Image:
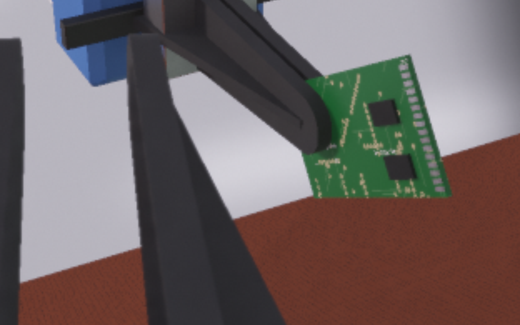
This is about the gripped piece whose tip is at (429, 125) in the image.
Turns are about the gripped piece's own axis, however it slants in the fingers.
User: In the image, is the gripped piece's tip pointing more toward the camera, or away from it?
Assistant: toward
